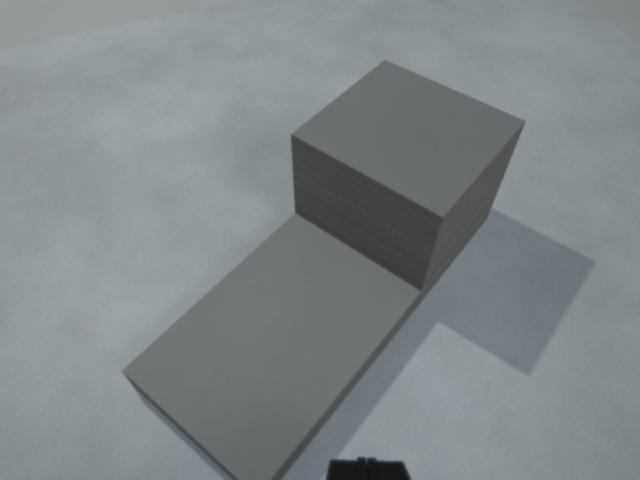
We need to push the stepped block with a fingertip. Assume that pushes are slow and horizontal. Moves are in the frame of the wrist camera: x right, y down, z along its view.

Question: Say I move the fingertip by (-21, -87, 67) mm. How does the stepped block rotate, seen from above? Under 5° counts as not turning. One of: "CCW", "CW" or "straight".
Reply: CW

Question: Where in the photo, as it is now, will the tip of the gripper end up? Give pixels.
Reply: (290, 149)

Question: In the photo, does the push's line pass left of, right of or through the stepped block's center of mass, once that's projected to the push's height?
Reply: Left of it
